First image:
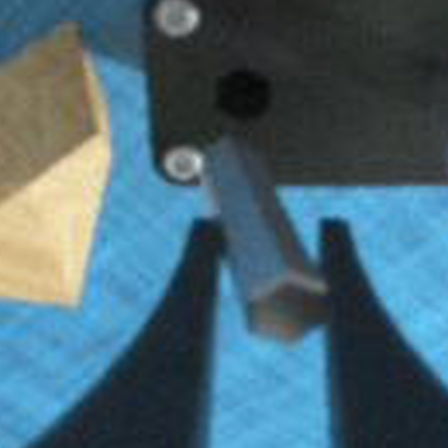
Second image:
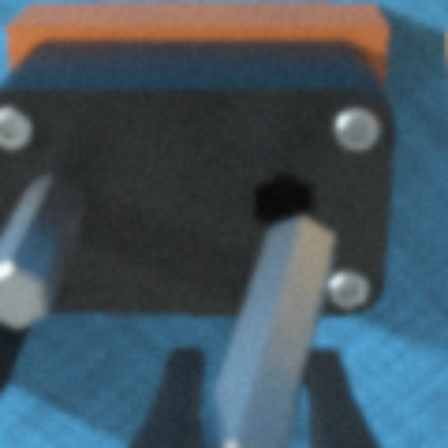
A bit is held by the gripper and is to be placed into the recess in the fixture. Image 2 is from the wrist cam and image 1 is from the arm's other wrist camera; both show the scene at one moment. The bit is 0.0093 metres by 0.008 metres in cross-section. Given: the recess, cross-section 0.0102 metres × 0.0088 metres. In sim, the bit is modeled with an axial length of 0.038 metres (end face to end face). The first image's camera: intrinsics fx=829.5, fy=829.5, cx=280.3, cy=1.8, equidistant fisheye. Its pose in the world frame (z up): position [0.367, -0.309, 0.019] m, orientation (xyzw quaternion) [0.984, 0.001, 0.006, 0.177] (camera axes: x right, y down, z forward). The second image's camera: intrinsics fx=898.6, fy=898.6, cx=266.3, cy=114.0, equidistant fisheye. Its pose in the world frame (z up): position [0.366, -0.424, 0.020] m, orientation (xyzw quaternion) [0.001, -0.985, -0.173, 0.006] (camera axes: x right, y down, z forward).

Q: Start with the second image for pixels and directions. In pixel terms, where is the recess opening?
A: [284, 204]
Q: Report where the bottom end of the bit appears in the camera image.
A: [302, 244]
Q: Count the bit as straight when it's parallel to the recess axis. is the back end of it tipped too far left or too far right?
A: left
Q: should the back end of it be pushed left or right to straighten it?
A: right
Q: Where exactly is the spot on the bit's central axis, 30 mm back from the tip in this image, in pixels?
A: [253, 416]
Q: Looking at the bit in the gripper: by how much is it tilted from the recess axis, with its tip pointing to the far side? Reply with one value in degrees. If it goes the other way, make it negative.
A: -7
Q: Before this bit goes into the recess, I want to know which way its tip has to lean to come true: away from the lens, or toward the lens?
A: Away from the lens
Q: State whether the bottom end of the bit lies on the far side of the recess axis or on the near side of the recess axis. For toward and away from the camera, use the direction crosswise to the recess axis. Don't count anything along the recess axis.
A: Near side
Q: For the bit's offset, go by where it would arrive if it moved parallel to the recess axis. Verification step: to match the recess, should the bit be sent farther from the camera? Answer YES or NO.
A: YES
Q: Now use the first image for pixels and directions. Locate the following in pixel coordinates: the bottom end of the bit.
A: [227, 165]
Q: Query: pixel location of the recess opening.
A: [243, 95]
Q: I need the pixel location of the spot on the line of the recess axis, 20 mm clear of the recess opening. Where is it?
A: [238, 162]
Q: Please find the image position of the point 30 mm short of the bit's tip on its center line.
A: [271, 272]
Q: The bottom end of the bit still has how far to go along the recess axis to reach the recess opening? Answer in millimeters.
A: 16.8 mm
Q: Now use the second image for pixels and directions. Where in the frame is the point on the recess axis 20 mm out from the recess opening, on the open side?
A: [289, 274]
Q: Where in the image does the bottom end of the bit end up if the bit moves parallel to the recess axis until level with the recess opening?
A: [297, 188]
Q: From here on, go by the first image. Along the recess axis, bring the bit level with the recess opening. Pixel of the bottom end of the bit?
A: [232, 109]
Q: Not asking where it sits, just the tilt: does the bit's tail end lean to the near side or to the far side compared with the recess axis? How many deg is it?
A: Near side, 9°
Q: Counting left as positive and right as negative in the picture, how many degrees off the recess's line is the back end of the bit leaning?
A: -11°
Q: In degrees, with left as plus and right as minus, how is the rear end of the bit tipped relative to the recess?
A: -11°
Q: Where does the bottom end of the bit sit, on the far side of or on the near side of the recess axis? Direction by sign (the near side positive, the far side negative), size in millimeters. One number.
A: -2.6
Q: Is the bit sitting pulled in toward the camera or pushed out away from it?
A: Pushed out away from the camera, 2.6 mm.
